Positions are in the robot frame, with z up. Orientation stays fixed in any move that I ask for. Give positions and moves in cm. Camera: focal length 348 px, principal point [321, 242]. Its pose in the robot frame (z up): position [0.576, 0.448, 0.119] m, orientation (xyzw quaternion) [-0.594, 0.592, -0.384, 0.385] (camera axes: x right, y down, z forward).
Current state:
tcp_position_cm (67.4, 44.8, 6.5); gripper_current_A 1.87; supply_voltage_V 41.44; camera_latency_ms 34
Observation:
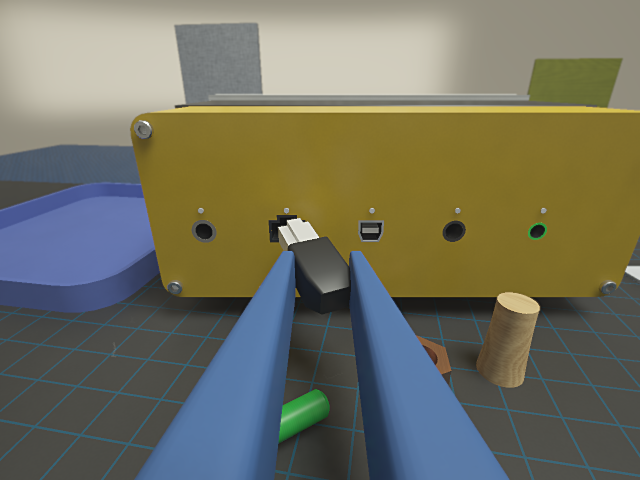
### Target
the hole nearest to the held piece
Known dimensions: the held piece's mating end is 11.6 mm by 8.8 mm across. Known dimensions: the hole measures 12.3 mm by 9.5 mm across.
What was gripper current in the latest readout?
1.87 A
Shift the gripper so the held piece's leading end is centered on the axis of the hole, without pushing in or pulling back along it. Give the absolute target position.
(67.4, 45.1, 6.3)
